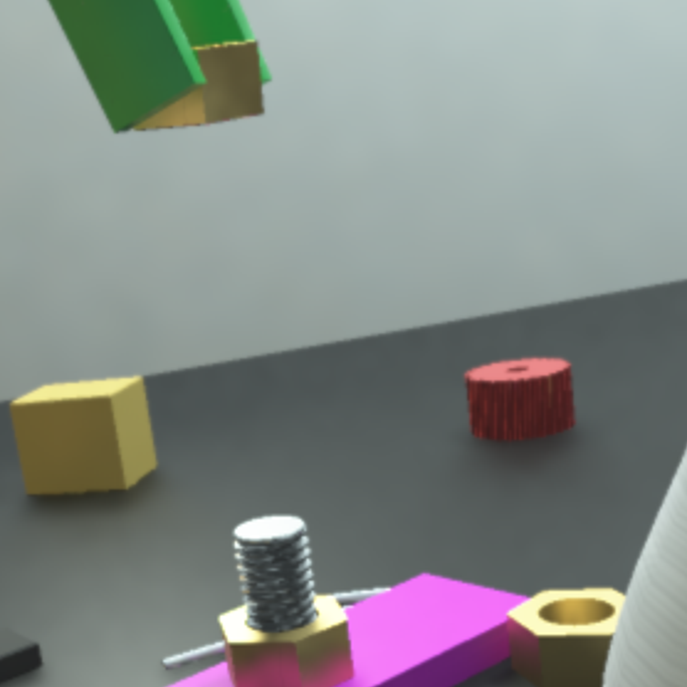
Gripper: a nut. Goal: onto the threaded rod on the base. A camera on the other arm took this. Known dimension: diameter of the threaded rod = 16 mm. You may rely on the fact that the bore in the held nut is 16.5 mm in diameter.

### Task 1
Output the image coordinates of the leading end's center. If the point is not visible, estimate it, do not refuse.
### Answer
(193, 120)

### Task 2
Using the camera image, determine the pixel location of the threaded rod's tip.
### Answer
(268, 527)

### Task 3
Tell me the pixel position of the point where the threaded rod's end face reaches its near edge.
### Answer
(270, 537)

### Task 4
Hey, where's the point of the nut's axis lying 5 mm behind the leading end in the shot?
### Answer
(191, 94)

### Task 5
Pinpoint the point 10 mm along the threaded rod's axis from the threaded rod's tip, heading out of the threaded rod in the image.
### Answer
(262, 482)

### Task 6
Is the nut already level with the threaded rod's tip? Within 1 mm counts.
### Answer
no

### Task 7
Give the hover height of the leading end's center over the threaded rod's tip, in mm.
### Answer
85.1 mm

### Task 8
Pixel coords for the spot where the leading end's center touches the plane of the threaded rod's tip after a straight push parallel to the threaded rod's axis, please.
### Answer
(253, 526)

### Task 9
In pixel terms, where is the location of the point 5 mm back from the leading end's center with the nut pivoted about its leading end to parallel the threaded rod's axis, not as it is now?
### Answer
(190, 95)

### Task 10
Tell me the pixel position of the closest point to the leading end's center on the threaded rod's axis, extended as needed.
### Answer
(209, 118)

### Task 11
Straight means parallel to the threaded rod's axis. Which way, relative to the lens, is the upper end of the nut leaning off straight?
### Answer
Toward the lens

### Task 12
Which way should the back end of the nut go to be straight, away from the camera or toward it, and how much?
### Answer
Away from the camera, 5.2 degrees.

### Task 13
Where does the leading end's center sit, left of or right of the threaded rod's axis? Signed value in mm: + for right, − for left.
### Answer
-3.2

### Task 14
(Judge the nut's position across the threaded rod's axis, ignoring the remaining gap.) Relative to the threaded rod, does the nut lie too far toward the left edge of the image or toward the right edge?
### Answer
It lies too far toward the left edge.

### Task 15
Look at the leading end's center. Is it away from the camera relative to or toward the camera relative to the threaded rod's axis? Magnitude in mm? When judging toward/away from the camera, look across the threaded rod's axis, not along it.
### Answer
away, 2.0 mm
